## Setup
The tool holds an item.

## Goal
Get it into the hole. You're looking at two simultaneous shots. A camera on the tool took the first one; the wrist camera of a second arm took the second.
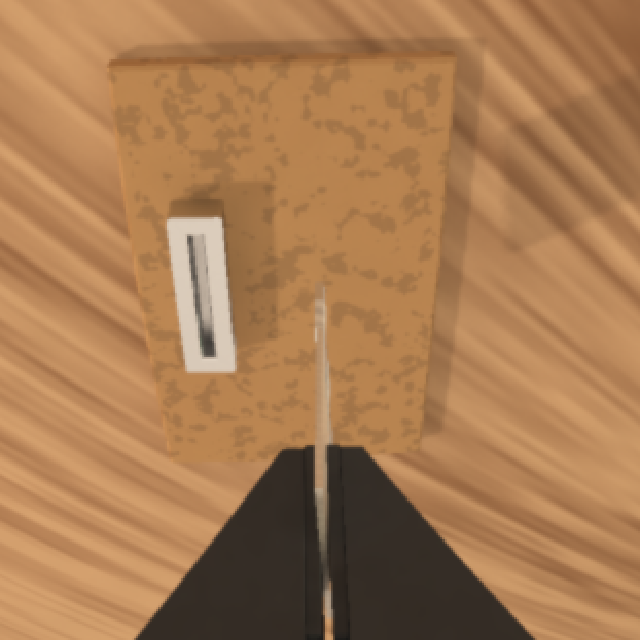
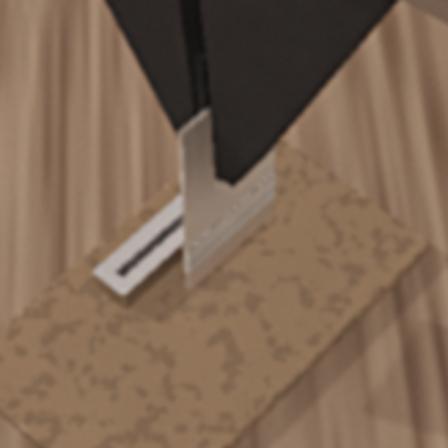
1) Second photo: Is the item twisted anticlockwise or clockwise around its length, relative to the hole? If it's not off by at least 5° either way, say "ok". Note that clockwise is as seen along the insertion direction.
ok
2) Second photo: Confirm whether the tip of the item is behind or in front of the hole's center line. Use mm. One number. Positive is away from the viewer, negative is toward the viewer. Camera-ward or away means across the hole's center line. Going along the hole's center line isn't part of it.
-12
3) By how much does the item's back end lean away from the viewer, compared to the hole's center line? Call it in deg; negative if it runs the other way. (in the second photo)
6
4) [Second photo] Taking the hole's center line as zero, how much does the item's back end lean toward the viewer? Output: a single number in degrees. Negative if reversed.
-6
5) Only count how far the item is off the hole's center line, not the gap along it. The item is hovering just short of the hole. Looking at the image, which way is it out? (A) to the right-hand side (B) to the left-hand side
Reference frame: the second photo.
A
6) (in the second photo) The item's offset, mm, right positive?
12 mm
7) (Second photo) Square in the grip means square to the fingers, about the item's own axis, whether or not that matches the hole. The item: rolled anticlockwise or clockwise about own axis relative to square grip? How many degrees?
0°
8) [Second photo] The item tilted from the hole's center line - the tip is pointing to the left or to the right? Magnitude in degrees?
Left, 1°
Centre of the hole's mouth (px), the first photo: [202, 301]
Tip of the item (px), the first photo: [323, 351]
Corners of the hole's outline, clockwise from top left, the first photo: [188, 236], [202, 236], [215, 358], [203, 359]
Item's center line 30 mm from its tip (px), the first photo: [324, 523]
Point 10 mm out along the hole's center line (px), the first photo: [198, 347]
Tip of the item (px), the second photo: [231, 248]
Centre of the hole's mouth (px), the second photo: [163, 234]
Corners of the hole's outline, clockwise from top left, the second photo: [115, 270], [202, 193], [209, 199], [122, 276]
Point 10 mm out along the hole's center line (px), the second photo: [160, 201]
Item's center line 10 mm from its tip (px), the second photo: [230, 208]
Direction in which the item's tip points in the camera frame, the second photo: [0.00, 0.57, 0.82]
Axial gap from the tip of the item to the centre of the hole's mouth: 12 mm
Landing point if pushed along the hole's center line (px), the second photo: [231, 286]
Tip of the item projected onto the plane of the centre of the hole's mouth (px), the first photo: [318, 298]
